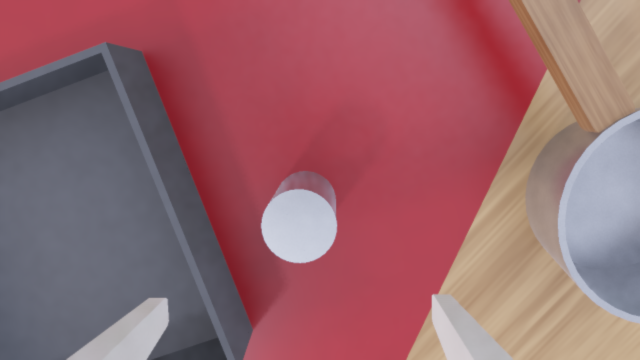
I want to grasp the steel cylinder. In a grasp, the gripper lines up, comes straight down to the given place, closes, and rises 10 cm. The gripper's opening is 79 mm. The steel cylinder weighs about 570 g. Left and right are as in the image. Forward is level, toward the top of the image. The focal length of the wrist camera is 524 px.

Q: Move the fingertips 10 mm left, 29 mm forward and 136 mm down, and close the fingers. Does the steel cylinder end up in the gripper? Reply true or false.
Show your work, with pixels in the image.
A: Open fingertips: [224, 161] and [368, 158]
Their height above the table: 35 mm
Way in: clear.
Between the pads: nothing. They close 7 mm to the side of it.
Answer: false

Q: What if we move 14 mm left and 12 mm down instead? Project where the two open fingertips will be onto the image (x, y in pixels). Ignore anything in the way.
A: [136, 294] and [381, 291]

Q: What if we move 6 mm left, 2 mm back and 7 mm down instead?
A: [157, 308] and [409, 305]

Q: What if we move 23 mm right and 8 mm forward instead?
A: [245, 285] and [513, 281]

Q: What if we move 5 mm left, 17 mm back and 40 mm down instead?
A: [189, 311] and [397, 309]

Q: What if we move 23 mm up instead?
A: [140, 344] and [448, 341]
